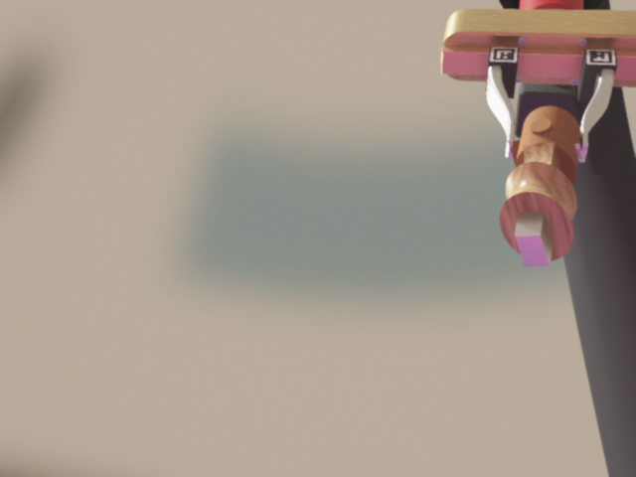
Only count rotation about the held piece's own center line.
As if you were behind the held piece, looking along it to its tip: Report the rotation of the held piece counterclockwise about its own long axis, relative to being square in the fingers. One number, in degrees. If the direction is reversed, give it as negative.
-17.1
